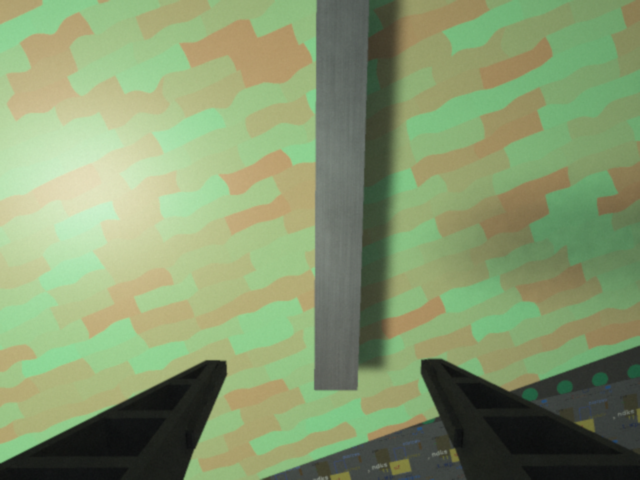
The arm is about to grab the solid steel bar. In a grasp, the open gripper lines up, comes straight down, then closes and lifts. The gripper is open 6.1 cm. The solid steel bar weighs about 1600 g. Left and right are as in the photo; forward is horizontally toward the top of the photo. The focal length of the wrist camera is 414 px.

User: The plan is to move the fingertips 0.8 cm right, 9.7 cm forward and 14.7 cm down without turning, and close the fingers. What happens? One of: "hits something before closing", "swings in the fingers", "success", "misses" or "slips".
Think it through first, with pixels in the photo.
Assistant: Open fingertips: (287, 102) and (386, 101)
Their height above the table: 0.7 cm
Way in: clear.
The fingers overlap it by 2.3 cm from their tips.
Width at the pads: 2.8 cm
Once gripped, the pads press on it head-on.
Weight: about 1600 g
Center of mass: (338, 203), 6.2 cm horizontally from the middle of where it's gripped
That's more twist than the pads can resist.
Answer: swings in the fingers

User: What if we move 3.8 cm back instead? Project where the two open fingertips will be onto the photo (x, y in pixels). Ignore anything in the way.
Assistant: (232, 469) and (414, 469)

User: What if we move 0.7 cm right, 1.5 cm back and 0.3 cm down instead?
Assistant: (253, 403) and (438, 402)

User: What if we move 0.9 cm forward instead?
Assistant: (225, 339) and (421, 338)
